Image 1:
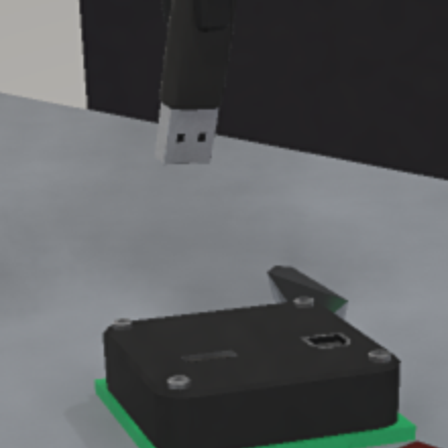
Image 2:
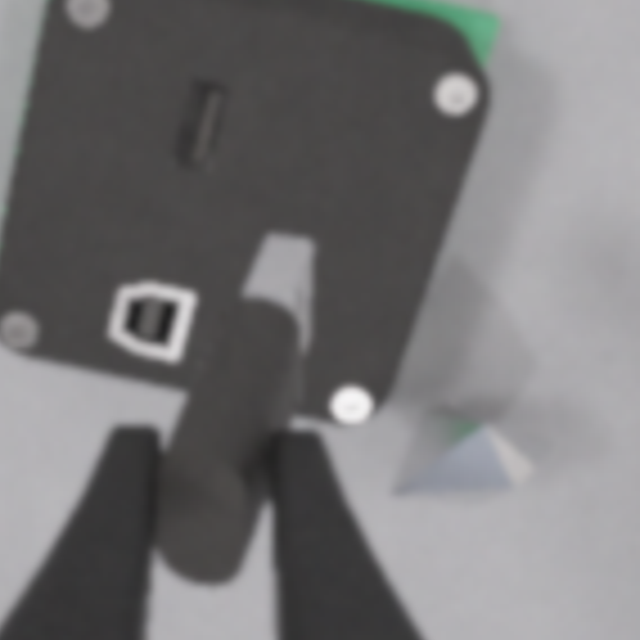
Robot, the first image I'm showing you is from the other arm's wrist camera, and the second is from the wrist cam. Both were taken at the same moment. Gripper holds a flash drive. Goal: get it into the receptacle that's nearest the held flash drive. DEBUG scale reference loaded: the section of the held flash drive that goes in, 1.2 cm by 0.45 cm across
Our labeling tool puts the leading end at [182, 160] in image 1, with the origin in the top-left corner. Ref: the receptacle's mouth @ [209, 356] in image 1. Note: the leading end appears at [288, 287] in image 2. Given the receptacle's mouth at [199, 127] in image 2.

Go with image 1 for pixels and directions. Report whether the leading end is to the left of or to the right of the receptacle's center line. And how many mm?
4.4 mm left
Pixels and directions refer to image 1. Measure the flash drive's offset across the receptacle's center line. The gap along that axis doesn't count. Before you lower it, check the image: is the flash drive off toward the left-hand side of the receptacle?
Yes
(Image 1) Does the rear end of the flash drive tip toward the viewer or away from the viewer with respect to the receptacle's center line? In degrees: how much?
9.4° toward
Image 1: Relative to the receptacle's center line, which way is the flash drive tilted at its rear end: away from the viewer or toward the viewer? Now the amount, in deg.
9.4° toward
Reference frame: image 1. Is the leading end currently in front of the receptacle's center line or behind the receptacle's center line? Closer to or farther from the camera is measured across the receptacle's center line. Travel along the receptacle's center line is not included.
Behind
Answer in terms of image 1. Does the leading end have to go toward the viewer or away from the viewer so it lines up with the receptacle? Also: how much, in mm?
9.2 mm toward
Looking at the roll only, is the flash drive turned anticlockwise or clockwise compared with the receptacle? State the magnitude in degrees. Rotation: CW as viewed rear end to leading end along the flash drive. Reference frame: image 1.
12.5° anticlockwise
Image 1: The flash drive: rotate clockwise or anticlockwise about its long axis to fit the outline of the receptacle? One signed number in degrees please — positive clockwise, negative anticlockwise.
12.5
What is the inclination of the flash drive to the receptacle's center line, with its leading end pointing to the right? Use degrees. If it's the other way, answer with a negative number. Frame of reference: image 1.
-10.5
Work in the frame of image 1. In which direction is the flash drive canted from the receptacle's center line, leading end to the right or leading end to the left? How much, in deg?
10.5° left
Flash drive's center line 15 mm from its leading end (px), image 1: [192, 89]
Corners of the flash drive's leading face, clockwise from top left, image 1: [153, 157], [201, 155], [211, 163], [163, 165]
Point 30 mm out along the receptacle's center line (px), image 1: [205, 220]
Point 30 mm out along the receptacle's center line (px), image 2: [190, 230]
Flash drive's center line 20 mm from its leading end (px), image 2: [241, 411]
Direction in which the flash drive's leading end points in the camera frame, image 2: [0.26, -0.44, 0.86]
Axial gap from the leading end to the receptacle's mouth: 41.0 mm
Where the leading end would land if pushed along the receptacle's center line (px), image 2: [278, 133]
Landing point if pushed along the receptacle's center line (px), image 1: [190, 344]
